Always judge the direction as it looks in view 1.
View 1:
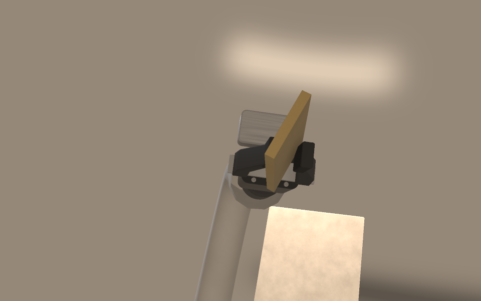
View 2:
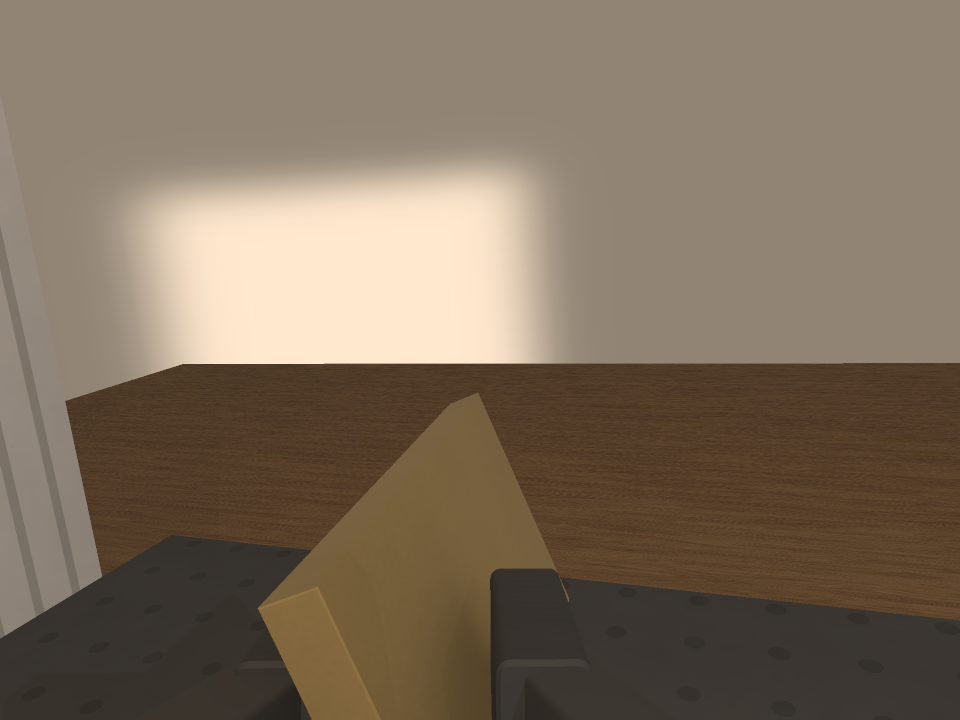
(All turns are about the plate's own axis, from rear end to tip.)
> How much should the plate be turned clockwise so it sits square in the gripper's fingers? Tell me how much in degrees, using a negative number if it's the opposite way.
-24

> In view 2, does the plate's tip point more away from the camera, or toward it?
away
